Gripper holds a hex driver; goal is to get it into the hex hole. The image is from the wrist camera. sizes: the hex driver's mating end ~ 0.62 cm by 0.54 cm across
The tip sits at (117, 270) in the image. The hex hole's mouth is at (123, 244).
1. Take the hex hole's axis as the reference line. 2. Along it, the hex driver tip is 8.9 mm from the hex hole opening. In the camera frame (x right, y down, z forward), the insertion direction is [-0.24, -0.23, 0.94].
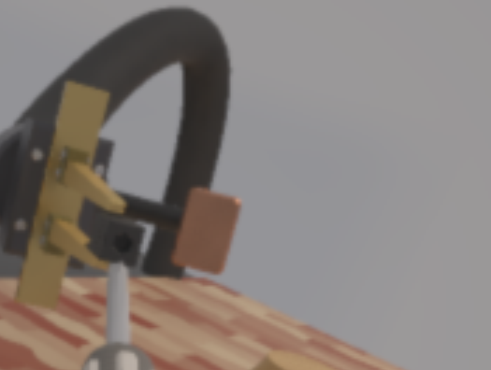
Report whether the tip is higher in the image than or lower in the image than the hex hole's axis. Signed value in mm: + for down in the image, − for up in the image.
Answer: 6.9
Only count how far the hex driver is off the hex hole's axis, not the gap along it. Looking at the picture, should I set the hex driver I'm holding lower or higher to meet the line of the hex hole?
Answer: higher
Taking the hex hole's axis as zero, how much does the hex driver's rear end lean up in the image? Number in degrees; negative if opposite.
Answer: -6.1
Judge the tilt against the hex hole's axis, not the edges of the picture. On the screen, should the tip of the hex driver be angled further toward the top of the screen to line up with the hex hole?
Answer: No
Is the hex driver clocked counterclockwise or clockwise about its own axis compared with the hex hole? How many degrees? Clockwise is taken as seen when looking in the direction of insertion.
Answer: Unclear from this view: somewhere between 9.0° clockwise and 26.0° counterclockwise. A closer look or another angle would help.
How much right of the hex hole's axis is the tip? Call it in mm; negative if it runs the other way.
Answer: -3.8
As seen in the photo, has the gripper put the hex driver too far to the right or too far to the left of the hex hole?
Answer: It has put it too far to the left.
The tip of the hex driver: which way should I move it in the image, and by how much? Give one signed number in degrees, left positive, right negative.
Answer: 11.8°
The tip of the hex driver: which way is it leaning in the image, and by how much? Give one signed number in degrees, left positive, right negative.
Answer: -11.8°
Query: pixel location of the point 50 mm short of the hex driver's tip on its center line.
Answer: (117, 328)
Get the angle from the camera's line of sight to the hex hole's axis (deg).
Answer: 15.4°
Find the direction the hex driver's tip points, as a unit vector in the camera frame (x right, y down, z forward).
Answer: [-0.04, -0.34, 0.94]
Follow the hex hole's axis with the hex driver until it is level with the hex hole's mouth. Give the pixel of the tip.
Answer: (111, 265)
